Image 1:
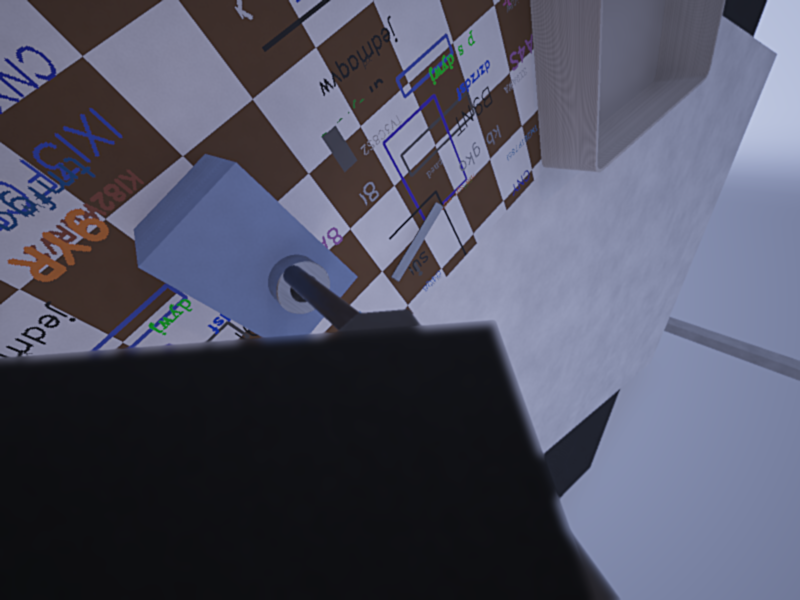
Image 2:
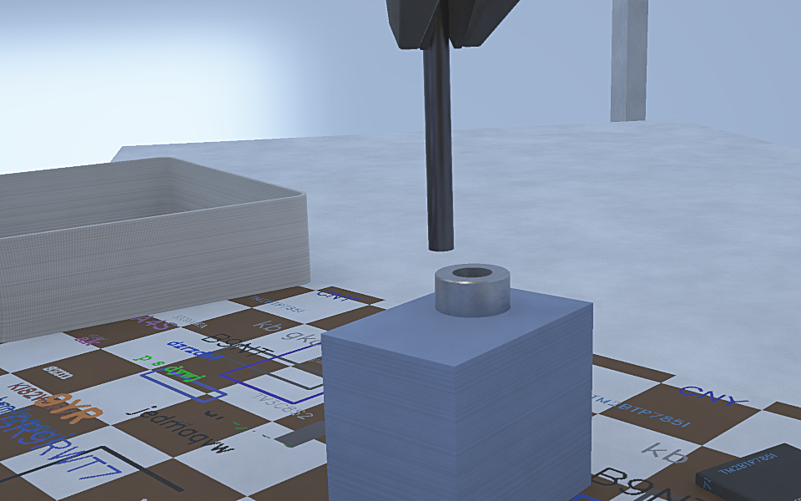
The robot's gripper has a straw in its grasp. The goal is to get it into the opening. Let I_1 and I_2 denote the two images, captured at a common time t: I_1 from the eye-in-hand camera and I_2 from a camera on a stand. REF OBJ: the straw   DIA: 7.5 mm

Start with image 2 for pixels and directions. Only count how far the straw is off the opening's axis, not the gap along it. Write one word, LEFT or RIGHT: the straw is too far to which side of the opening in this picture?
LEFT

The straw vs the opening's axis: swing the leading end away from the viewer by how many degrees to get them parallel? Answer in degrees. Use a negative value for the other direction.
0

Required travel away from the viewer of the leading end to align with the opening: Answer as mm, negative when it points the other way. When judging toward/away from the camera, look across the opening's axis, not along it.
9.1
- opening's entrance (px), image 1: [304, 288]
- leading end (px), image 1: [293, 275]
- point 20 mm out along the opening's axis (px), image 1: [326, 307]
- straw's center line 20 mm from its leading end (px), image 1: [316, 294]
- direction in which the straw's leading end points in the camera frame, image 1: [-0.59, -0.36, 0.72]
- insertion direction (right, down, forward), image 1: [-0.59, -0.36, 0.72]
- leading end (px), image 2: [441, 248]
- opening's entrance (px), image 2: [472, 272]
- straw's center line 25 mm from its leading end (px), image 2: [439, 163]
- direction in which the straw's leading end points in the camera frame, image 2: [0.03, 0.97, 0.23]
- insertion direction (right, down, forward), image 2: [0.03, 0.97, 0.23]
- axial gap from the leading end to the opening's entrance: 9.6 mm
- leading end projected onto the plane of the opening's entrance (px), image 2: [442, 280]
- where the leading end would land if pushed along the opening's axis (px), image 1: [284, 267]
